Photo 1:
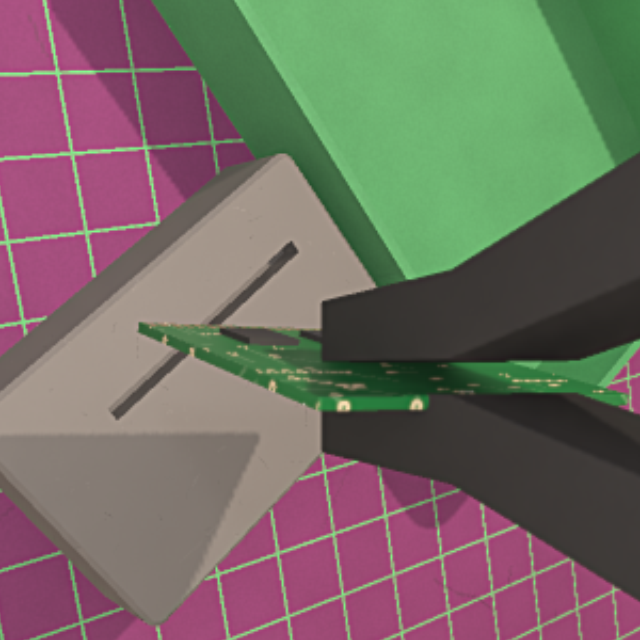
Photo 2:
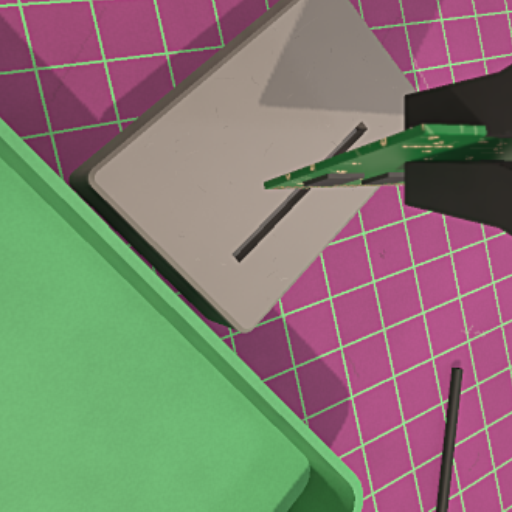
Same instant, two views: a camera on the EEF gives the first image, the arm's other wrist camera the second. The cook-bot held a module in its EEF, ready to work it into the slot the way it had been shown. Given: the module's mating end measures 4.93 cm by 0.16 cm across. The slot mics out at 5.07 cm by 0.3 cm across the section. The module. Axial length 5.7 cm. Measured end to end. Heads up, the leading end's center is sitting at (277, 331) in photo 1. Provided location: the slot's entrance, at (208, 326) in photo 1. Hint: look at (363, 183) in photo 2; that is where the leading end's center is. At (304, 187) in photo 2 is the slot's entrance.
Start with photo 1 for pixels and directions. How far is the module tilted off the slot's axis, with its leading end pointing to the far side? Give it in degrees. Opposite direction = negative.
2
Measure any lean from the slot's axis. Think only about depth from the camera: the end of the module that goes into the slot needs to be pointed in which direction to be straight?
Toward the camera
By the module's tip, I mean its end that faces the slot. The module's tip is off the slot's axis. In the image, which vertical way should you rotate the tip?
Down
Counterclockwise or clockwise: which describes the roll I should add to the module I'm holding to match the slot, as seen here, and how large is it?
Counterclockwise, 42°.
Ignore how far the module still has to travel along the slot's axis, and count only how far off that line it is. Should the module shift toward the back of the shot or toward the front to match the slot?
Toward the back
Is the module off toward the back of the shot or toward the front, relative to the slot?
Toward the front
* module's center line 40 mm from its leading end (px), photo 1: (412, 376)
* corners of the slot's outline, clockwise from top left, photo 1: (107, 409), (291, 240), (299, 251), (117, 420)
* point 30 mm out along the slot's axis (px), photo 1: (287, 328)
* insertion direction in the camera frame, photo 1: [-0.59, -0.06, 0.81]
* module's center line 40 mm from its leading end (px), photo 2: (474, 150)
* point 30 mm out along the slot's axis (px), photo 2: (362, 185)
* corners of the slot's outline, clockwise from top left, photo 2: (361, 121), (368, 129), (239, 263), (231, 254)
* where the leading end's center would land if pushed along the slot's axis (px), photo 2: (307, 185)
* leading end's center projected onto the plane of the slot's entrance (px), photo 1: (203, 328)
